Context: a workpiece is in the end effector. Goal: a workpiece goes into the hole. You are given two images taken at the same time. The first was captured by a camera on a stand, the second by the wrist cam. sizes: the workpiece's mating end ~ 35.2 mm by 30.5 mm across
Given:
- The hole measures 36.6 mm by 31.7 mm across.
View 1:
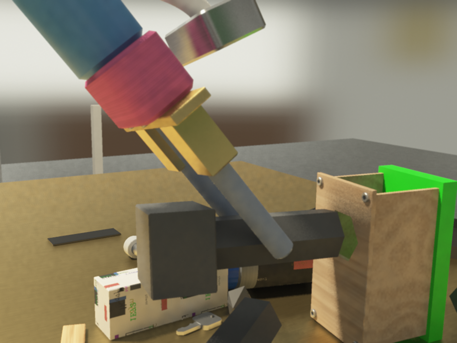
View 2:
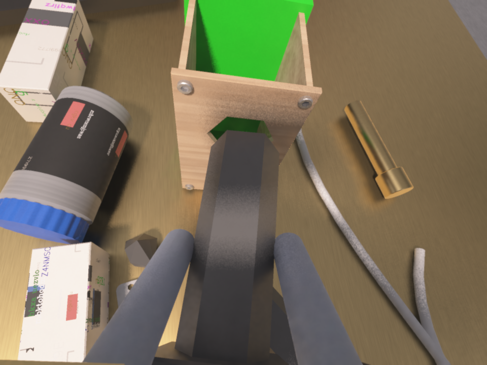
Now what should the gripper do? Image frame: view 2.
Swing the workpiece's back end 5° right, pivoting on its tip. Turn it 8° clockwise, as seen from its back end. Move the workpiece 2.4 mm left and 3.6 mm to the far side. Then slide it straight in.
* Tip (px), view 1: (331, 232)
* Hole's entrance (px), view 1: (341, 235)
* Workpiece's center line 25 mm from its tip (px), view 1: (298, 235)
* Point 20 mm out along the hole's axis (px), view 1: (317, 238)
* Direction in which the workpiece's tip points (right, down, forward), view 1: [0.95, -0.04, 0.32]
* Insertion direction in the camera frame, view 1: [0.91, -0.06, 0.40]
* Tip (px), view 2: (245, 149)
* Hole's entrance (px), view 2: (240, 136)
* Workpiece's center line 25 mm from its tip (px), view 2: (240, 194)
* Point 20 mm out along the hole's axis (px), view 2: (239, 169)
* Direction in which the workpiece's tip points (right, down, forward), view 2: [0.10, -0.89, 0.44]
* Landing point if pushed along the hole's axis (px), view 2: (245, 133)
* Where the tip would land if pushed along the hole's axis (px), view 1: (343, 230)
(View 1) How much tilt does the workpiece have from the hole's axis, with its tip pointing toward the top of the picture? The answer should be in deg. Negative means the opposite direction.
-2
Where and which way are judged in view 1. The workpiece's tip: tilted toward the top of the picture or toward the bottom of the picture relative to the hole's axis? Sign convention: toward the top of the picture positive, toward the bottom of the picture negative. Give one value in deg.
-2
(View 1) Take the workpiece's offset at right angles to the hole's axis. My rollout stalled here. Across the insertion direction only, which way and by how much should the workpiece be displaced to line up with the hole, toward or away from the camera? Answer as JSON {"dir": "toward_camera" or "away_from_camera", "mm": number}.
{"dir": "away_from_camera", "mm": 3.2}
